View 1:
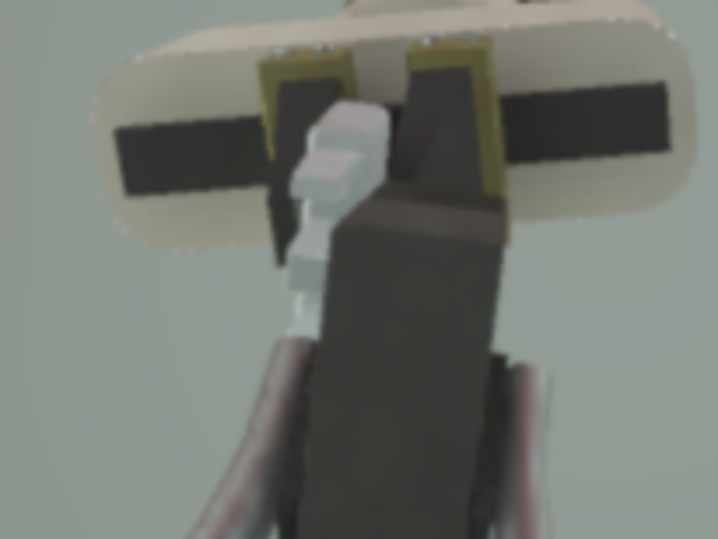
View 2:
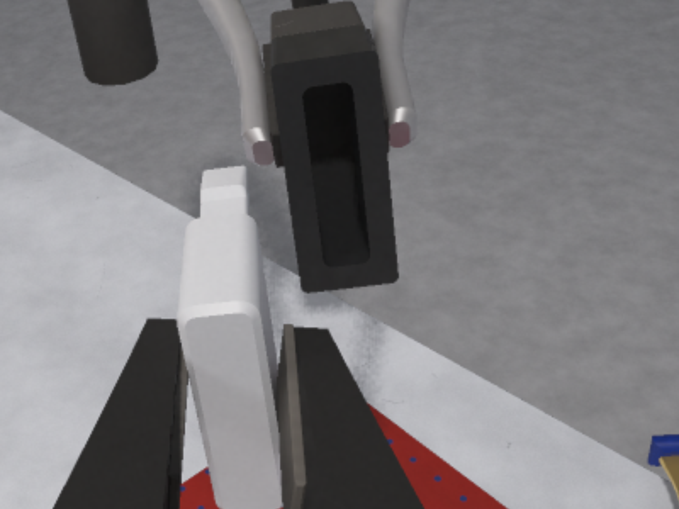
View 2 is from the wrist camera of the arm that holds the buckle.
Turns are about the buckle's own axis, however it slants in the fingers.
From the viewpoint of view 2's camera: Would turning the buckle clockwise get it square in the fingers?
Yes

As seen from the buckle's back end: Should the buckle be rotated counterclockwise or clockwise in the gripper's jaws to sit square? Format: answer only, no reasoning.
Clockwise

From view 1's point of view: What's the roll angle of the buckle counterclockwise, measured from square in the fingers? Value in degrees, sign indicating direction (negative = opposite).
-12

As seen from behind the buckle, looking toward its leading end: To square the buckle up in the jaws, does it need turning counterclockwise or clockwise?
Clockwise

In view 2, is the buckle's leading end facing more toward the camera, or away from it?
Away
